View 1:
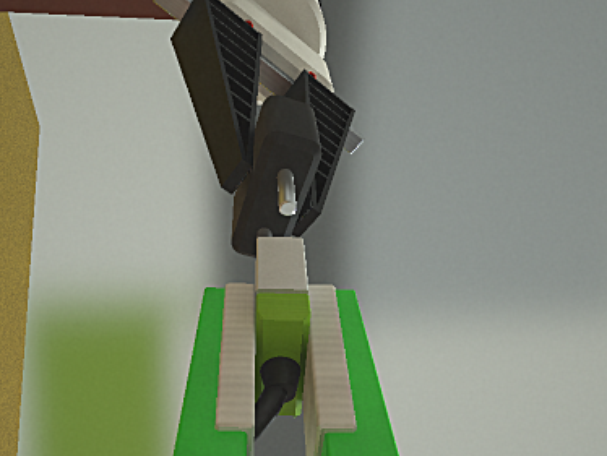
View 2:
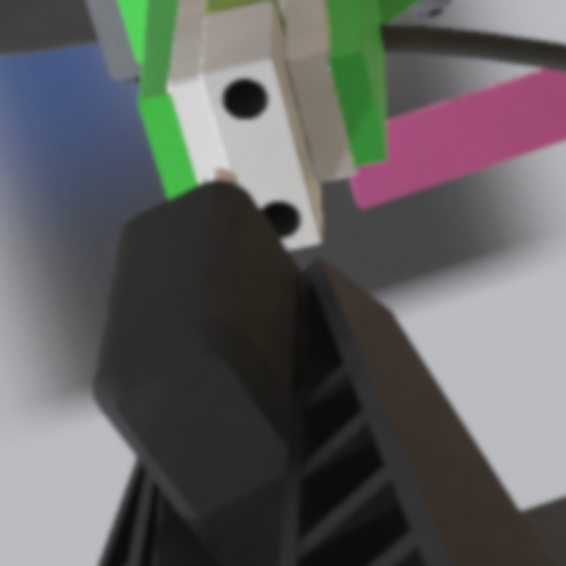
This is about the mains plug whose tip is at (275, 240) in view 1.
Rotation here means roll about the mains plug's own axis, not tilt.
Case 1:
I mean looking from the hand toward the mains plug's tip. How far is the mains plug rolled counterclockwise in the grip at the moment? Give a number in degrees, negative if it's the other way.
-19.6
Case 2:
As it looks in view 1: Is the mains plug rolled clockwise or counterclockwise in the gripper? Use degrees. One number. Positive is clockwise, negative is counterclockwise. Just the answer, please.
-19.6
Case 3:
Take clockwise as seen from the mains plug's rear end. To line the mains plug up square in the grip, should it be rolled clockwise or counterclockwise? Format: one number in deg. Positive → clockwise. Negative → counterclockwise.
-19.6
